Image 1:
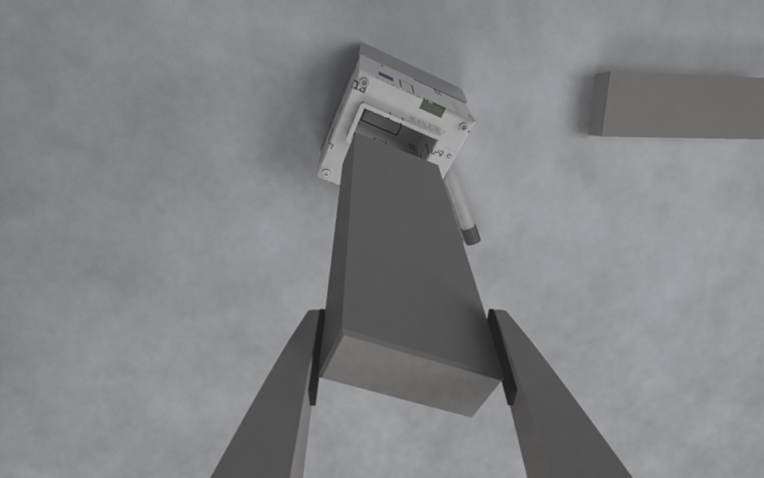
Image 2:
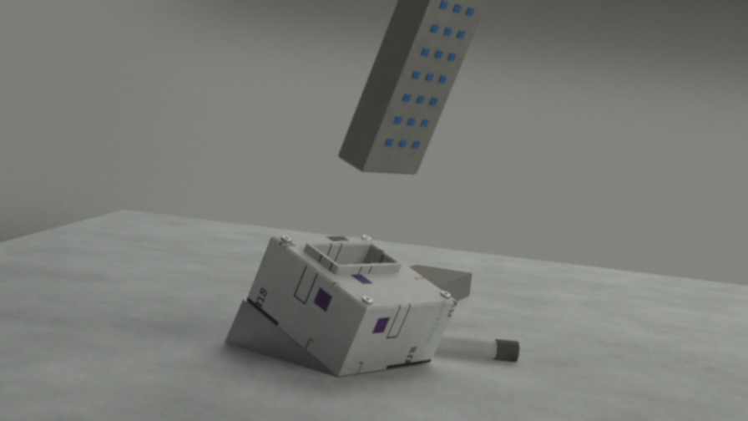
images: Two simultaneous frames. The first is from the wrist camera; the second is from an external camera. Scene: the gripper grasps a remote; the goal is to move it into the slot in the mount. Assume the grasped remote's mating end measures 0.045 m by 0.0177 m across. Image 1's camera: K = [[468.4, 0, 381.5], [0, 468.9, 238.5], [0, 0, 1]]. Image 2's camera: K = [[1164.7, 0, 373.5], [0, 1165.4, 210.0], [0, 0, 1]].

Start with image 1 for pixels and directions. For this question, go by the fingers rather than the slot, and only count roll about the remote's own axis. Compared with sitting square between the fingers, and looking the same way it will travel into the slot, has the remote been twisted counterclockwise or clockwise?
clockwise
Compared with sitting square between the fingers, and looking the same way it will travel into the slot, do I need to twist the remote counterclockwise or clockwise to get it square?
counterclockwise
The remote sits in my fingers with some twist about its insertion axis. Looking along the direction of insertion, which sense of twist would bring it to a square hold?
Counterclockwise
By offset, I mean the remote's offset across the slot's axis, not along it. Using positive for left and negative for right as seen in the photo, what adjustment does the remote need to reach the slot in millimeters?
-3.2 mm
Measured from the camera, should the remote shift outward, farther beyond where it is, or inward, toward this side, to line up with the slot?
Outward
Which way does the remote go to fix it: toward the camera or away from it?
Away from the camera, 6.4 mm.
